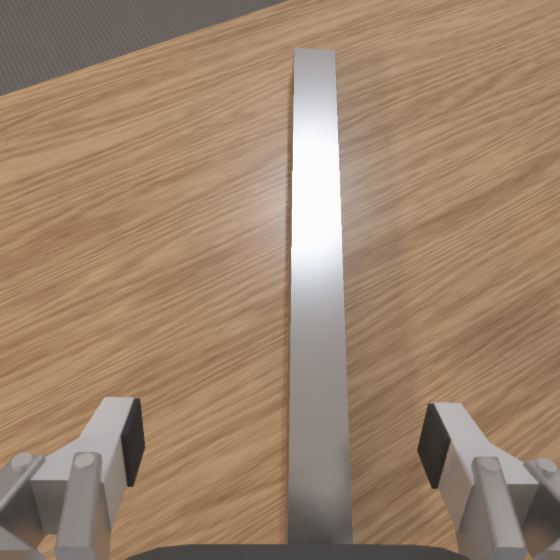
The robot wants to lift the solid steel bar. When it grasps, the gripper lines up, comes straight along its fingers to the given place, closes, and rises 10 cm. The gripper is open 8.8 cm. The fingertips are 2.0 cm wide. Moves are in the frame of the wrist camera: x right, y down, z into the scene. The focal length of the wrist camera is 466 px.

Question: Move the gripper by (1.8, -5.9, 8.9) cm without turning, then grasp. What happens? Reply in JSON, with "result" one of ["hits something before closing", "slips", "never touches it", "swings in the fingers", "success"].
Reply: {"result": "success"}
